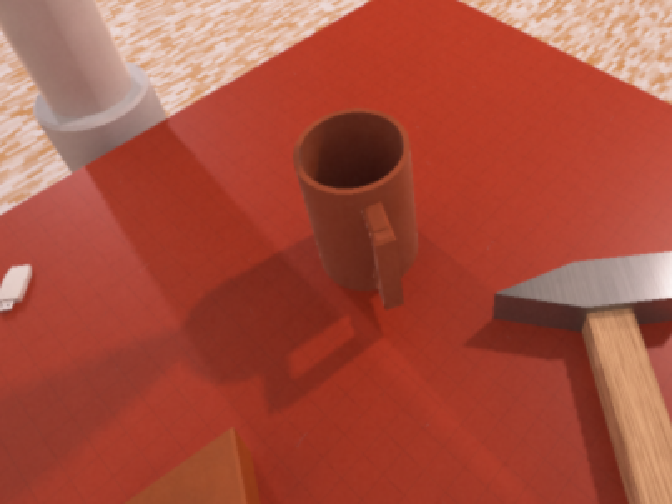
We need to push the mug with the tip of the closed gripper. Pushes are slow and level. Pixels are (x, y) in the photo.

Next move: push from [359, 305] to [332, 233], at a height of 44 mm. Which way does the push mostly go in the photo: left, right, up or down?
up

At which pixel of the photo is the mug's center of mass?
[365, 215]

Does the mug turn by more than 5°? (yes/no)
yes
